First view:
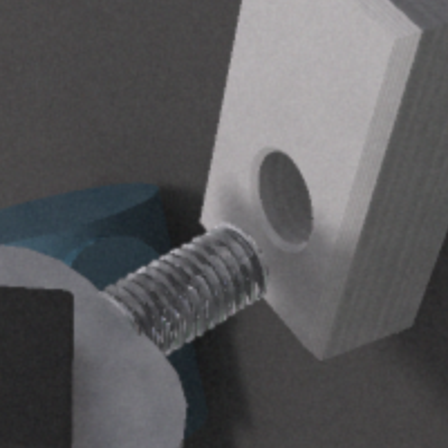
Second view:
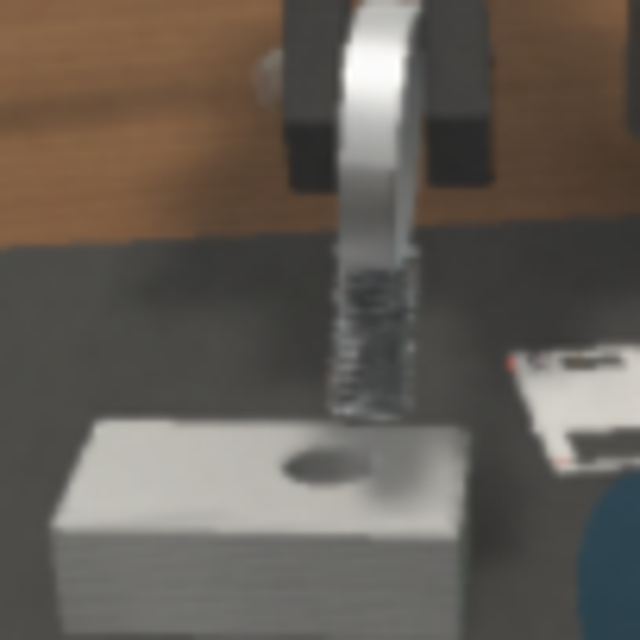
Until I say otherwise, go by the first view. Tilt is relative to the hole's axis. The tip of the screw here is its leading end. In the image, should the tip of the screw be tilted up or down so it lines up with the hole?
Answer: down
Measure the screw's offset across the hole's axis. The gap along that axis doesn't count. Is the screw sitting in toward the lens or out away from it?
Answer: out
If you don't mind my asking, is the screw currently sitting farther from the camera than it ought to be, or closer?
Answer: farther
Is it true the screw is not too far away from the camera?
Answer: No
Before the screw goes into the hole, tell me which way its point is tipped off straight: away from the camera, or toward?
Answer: Away
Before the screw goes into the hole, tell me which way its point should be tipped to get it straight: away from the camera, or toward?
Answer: Toward
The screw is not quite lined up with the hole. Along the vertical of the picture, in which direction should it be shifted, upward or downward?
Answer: Upward
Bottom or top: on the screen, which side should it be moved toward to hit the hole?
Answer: top
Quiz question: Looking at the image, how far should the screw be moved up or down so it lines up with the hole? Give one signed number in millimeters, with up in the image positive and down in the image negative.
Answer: +5.1 mm
